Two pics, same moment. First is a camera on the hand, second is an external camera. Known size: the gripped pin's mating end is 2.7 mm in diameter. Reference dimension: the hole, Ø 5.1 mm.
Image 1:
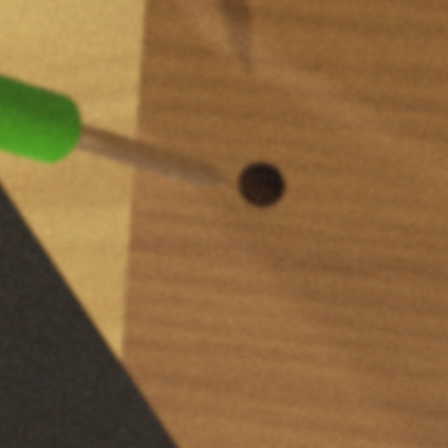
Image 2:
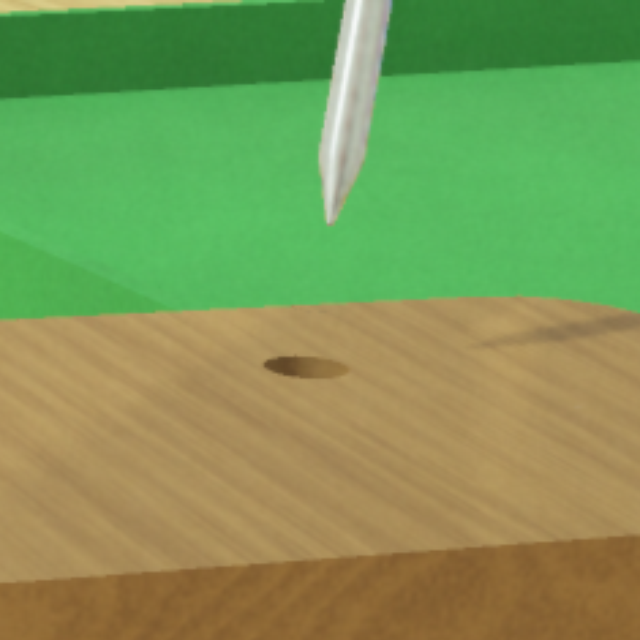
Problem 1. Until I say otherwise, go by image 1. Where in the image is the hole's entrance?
[261, 185]
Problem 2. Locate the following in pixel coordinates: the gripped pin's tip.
[228, 181]
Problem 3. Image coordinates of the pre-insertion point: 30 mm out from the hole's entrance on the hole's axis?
[200, 252]
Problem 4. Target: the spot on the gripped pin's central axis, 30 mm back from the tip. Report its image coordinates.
[45, 126]
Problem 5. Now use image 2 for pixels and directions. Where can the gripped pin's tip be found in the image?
[329, 225]
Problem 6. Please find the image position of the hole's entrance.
[306, 367]
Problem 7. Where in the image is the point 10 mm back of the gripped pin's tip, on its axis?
[357, 65]
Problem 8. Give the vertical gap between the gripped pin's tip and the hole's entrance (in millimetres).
7.9 mm
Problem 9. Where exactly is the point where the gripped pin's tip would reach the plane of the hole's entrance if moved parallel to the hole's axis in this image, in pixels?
[319, 356]
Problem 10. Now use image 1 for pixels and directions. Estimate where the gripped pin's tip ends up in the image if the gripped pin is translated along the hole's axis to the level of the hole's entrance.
[243, 166]
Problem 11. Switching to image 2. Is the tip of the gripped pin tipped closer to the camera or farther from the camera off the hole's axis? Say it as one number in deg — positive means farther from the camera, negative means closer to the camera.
-31
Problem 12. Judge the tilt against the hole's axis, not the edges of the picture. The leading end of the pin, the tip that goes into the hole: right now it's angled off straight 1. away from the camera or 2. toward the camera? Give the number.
2
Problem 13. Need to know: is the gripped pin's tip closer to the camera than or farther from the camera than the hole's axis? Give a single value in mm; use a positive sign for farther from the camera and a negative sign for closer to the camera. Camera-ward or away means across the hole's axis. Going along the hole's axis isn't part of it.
2.6
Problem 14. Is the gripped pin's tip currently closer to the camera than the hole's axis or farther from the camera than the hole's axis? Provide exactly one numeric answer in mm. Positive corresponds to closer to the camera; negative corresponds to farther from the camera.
-2.6
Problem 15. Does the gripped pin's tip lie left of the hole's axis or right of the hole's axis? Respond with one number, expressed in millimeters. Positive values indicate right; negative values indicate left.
0.7
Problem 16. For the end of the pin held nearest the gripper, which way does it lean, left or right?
right
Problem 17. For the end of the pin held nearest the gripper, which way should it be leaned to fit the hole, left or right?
left
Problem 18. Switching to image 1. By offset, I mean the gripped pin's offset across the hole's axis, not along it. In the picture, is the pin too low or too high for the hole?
It's too high in the picture.
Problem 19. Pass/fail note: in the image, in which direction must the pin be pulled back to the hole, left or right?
Right
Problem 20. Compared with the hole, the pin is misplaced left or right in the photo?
Left
